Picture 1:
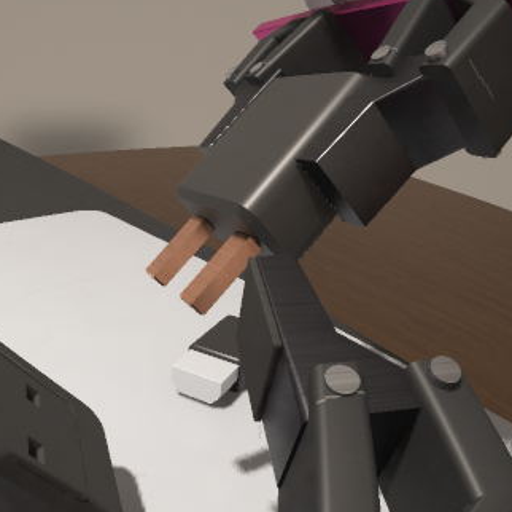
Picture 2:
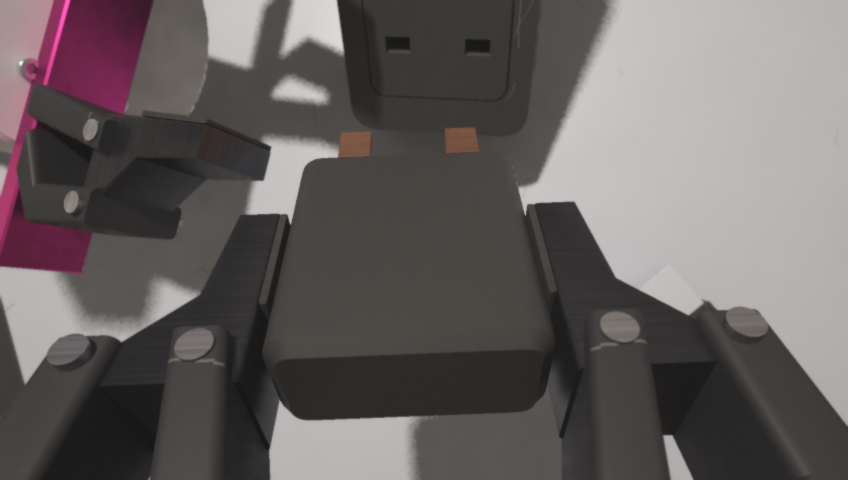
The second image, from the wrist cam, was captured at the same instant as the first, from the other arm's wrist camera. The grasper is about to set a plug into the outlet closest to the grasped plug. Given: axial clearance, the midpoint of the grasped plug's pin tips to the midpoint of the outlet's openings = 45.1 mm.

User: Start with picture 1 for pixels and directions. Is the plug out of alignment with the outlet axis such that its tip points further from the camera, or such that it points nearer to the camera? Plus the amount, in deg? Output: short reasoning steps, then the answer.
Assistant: If it were straight, the plug would be seen about 83° from end-on
It's seen about 92° from end-on
Its back end leans 92 - 83 = 9° further from the camera, so its tip points nearer to the camera
Answer: 9° nearer

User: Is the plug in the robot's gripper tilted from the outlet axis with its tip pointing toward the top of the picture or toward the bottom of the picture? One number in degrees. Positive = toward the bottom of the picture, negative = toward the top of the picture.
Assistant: +4
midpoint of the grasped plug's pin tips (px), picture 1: [170, 291]
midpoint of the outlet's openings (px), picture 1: [34, 420]
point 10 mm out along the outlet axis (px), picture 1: [62, 394]
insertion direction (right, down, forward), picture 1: [-0.70, 0.69, 0.19]
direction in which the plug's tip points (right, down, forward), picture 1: [-0.66, 0.75, 0.02]
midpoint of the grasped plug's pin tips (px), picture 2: [408, 136]
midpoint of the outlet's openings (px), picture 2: [437, 46]
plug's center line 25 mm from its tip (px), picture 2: [409, 212]
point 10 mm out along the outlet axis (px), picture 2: [431, 62]
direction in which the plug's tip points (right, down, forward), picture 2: [-0.03, -0.69, 0.73]
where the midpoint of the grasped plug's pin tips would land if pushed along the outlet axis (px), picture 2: [437, 47]
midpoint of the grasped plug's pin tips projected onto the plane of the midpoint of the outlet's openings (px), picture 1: [35, 421]
